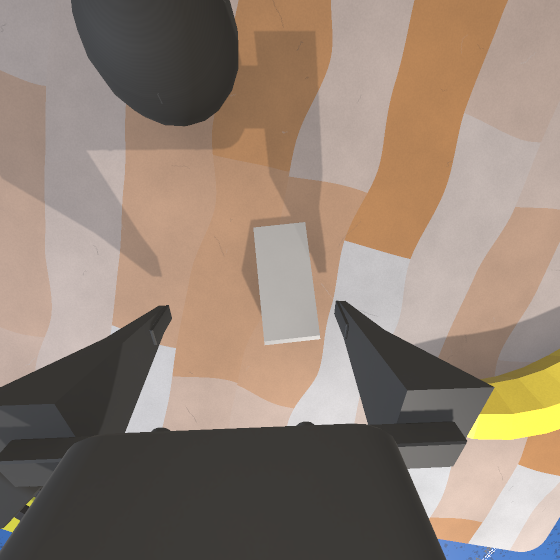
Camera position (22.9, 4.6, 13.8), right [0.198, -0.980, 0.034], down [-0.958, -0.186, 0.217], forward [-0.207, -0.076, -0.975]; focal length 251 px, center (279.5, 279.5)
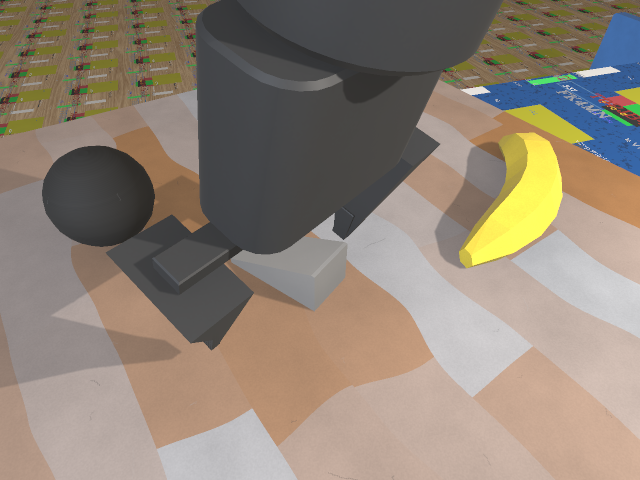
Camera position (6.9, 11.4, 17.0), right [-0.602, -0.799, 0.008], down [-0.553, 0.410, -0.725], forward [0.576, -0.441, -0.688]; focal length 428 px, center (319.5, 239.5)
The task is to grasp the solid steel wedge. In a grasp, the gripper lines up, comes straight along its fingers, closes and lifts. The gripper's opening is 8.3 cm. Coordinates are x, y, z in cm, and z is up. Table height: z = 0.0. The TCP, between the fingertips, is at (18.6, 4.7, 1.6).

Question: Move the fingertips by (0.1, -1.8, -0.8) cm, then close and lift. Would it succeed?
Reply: Yes.
